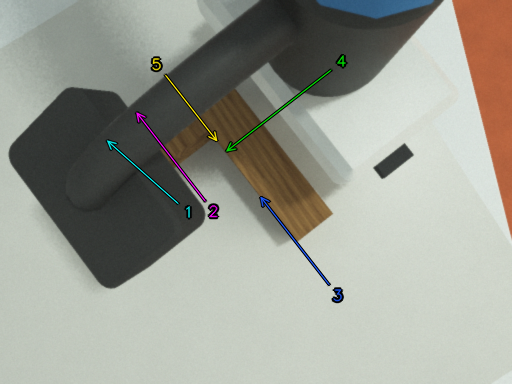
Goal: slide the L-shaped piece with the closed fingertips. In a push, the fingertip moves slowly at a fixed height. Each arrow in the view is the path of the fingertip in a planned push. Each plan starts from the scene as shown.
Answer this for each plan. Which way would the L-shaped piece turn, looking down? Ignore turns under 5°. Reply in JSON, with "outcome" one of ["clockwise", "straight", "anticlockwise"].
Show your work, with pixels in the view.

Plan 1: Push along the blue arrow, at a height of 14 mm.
Center of mass: (226, 152)
Path: (329, 284) to (261, 197)
The line of the push goes through the center of mass.
That leaves almost no lever to turn it.
Answer: {"outcome": "straight"}

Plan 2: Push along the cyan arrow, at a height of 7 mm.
Center of mass: (226, 152)
Path: (178, 203) to (107, 141)
Looking along the push, its line passes 39 mm left of the center of mass.
Pushing on the left turns it clockwise.
Answer: {"outcome": "clockwise"}
